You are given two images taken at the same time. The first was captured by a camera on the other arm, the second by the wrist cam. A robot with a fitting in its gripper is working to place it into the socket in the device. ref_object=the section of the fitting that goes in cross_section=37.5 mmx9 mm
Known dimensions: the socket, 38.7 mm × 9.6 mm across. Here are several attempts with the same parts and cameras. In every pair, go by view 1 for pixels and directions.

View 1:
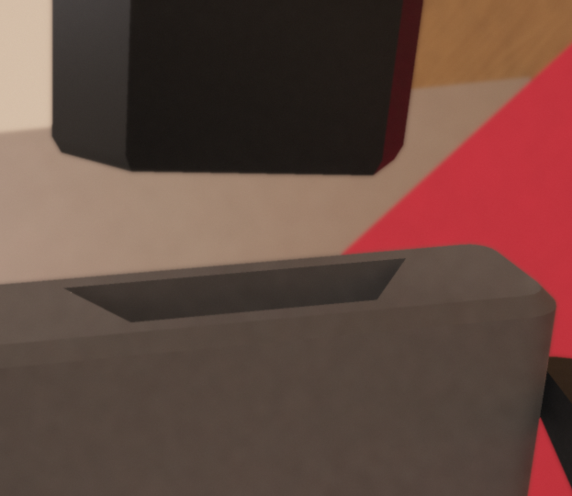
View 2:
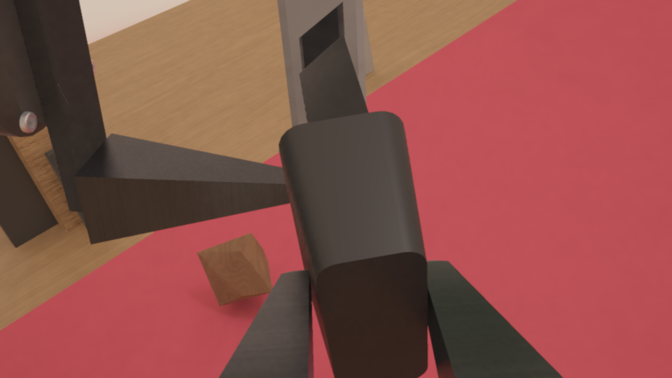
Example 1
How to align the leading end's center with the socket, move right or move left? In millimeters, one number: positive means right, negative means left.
0.0

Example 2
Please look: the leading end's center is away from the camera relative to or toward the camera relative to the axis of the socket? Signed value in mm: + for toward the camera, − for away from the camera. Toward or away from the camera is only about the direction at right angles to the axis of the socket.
0.0

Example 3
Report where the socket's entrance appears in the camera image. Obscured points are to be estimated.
x=246, y=290

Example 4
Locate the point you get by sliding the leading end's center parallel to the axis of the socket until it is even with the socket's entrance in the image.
x=246, y=290

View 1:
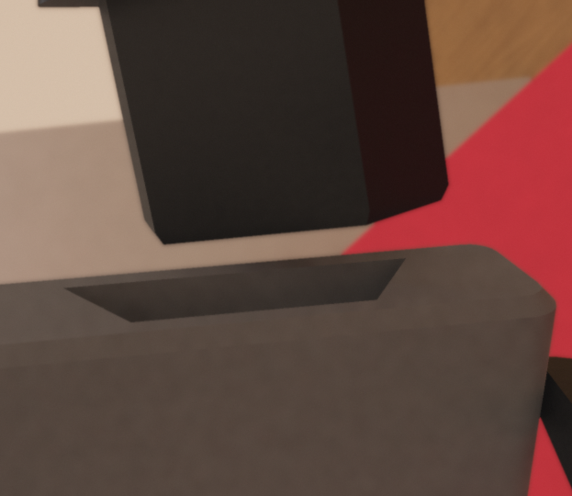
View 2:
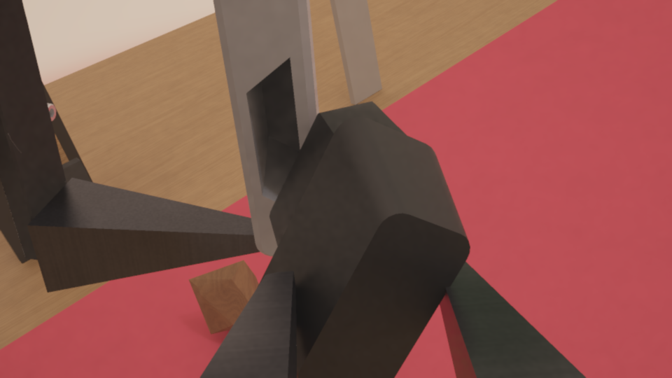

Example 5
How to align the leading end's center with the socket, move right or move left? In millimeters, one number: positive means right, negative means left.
-2.7

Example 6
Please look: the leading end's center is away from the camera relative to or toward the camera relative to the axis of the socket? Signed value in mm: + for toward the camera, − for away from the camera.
-7.7

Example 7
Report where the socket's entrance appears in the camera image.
x=246, y=290

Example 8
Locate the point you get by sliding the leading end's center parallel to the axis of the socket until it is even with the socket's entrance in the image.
x=271, y=262

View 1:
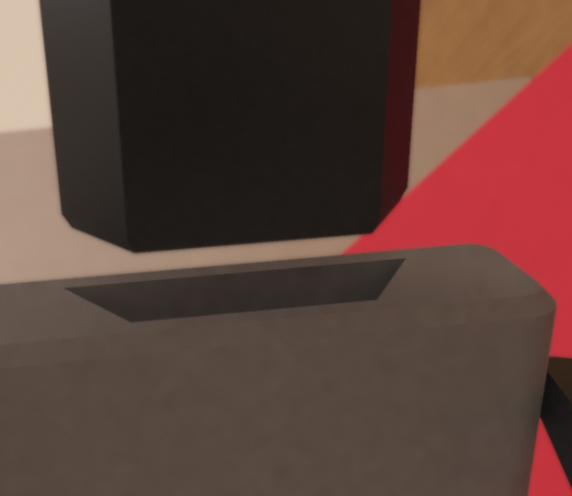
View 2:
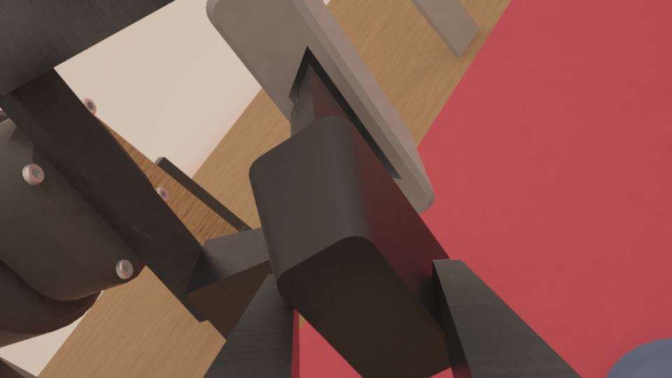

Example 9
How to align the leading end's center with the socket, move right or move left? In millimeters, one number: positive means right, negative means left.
-0.1

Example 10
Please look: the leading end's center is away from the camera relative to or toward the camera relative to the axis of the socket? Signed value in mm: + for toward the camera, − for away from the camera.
0.0

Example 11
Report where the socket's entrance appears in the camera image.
x=246, y=290

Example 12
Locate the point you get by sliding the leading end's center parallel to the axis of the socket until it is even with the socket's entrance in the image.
x=247, y=290
